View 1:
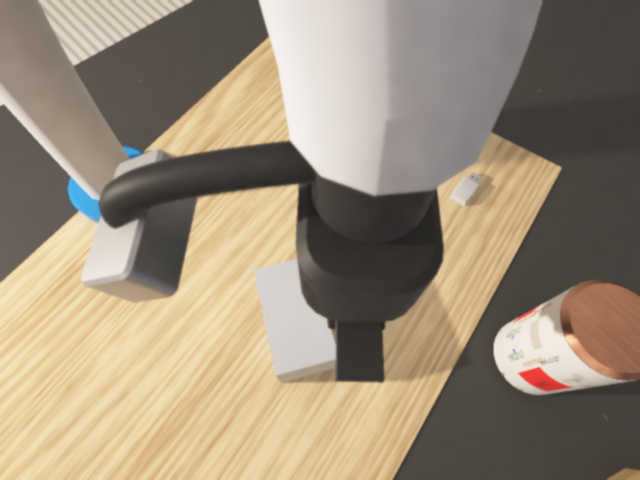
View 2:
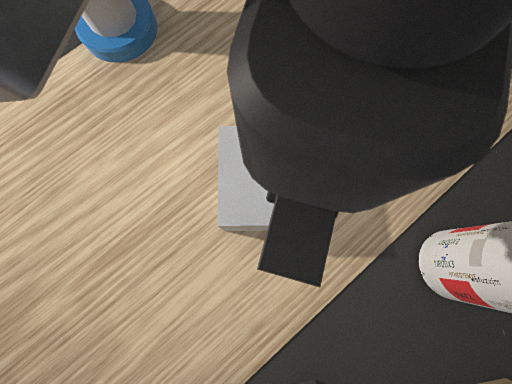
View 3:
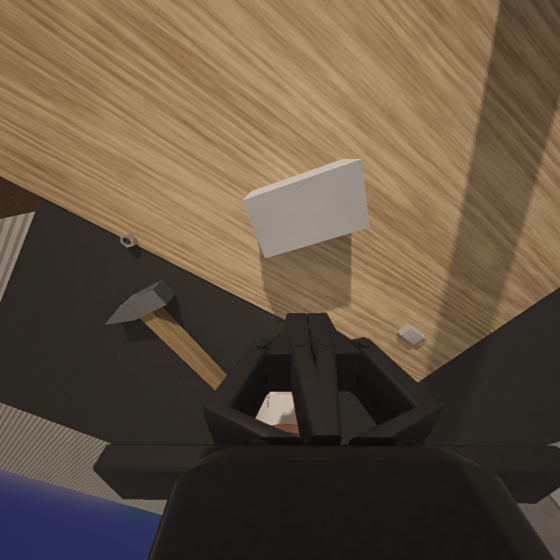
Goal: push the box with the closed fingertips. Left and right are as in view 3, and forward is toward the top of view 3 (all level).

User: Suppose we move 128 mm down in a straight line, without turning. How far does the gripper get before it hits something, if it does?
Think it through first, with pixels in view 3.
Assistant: Path of the gripper's tip: (306, 331) to (294, 244)
Height above the table: 145 mm to 17 mm
After 91 mm, a finger hits the box at (297, 247).
Answer: About 91 mm
